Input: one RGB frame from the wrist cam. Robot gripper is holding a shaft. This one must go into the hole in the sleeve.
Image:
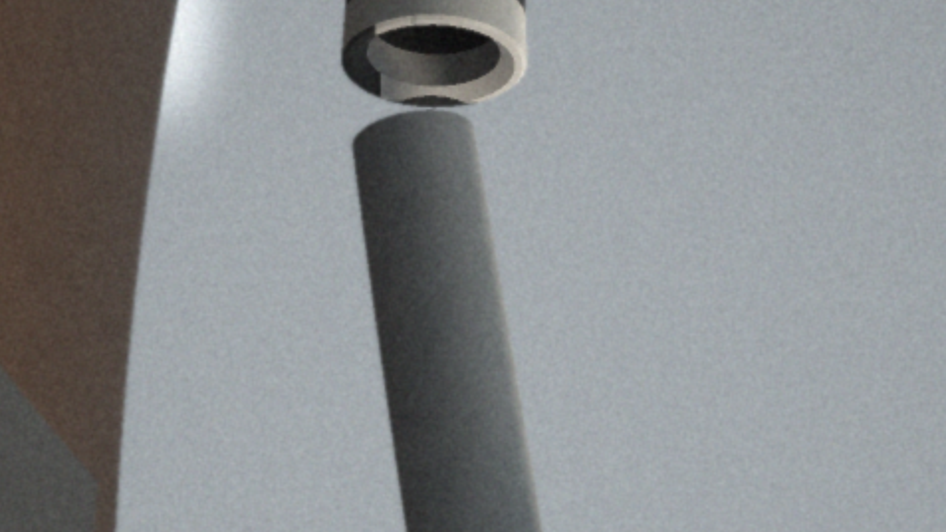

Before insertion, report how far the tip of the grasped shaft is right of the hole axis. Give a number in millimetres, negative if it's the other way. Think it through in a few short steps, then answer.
Tip at (413, 138), hole at (433, 67)
Gap along the axis ≈ 8.1 mm
Pushed straight in, it lands at (415, 77)
Its miss has a component of 17.6 px left
Scale that way ≈ 8.65 px/mm
Offset = 17.6 / 8.65 = 2.0 mm
So: -2.0
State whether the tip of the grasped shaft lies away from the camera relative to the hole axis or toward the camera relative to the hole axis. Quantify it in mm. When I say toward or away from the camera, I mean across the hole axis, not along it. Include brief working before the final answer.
Tip at (413, 138), hole at (433, 67)
Gap along the axis ≈ 8.1 mm
Pushed straight in, it lands at (415, 77)
Its miss has a component of 11.1 px away from the camera
Scale that way ≈ 4.19 px/mm
Offset = 11.1 / 4.19 = 2.6 mm
So: away, 2.6 mm
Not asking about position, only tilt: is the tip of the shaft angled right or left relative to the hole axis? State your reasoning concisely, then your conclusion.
Tip at (413, 138)
30 mm back along its center line: (452, 394)
If it were straight, that would be at (406, 397)
The difference has a component of 46.3 px right
At about 9.45 px/mm, that's 46.3 / 9.45 = 4.9 mm
Its rear end leans asin(4.9 / 30) = 9° that way, so its tip points left
So: left
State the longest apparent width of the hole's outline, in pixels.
134 px
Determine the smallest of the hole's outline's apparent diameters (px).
65 px
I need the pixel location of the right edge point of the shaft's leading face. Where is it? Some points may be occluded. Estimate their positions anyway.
(474, 131)
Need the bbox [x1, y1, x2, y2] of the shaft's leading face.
[351, 109, 473, 165]
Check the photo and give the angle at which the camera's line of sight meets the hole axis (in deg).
60°
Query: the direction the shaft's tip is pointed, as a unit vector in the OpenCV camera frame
[-0.16, -0.98, 0.14]
